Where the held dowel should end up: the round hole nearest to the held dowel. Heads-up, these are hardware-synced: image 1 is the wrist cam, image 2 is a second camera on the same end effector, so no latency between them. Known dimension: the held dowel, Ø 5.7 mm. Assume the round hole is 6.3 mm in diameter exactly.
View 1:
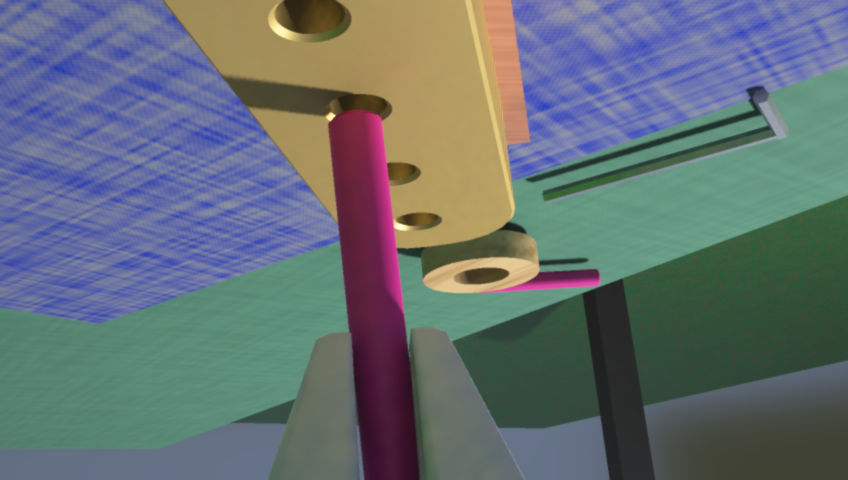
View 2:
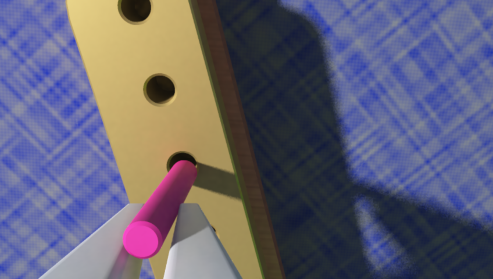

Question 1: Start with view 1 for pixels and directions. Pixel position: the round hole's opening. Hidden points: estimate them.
(358, 110)
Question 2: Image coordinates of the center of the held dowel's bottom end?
(354, 118)
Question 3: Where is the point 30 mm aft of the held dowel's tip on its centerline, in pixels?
(385, 403)
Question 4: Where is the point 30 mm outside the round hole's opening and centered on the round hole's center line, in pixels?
(375, 388)
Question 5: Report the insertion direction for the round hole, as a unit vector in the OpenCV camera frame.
[-0.08, -0.94, 0.33]
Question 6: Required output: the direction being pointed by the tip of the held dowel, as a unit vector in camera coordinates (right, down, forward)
[-0.12, -0.97, 0.22]
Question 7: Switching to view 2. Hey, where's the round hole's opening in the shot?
(182, 166)
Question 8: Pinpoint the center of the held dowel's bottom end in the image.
(184, 172)
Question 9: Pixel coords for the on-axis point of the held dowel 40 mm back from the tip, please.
(145, 236)
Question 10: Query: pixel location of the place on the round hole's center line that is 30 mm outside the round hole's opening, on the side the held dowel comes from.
(165, 224)
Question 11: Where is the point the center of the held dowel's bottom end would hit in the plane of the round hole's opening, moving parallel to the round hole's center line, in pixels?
(185, 170)
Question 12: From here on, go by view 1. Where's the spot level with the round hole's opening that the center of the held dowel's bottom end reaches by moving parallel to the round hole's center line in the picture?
(353, 107)
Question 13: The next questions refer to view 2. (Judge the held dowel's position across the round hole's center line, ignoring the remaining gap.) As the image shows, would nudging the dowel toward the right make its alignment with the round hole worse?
Yes
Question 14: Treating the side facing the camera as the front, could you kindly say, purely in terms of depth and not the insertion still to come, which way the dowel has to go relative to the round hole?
Toward the front
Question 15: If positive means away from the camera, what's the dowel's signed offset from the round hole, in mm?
+0.7 mm
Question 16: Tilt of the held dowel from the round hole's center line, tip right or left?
Right
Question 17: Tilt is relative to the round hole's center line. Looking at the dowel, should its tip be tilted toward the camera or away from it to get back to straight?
toward
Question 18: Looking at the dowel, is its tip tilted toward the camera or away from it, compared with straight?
away
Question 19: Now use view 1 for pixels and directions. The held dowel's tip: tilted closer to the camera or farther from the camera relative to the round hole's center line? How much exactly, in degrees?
Closer, 6°
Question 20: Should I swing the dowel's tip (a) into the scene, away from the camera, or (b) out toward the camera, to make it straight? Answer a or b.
a
